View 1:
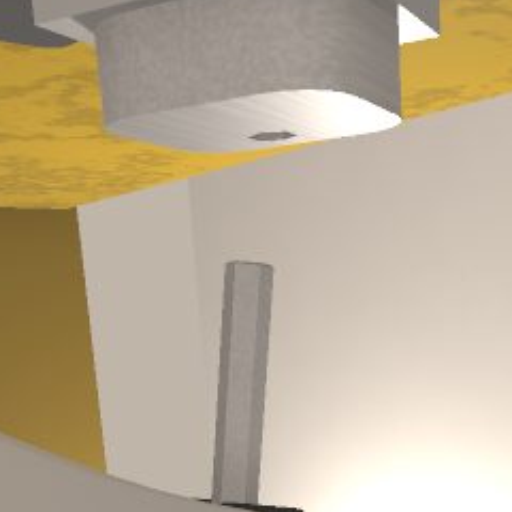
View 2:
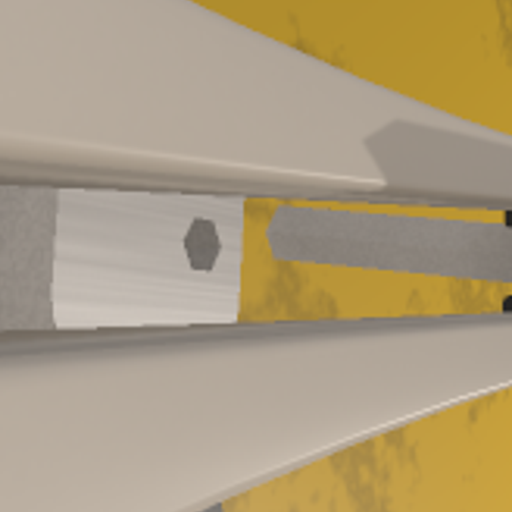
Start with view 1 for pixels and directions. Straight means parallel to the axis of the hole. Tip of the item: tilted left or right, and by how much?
Right by 8°
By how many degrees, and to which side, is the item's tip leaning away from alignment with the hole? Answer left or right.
8 degrees, right
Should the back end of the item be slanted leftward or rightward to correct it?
It should be slanted rightward.
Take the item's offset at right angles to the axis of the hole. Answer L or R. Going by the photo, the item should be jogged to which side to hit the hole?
R
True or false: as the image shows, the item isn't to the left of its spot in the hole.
False
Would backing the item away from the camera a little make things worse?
No
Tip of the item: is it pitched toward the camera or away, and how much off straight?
Away, 2°
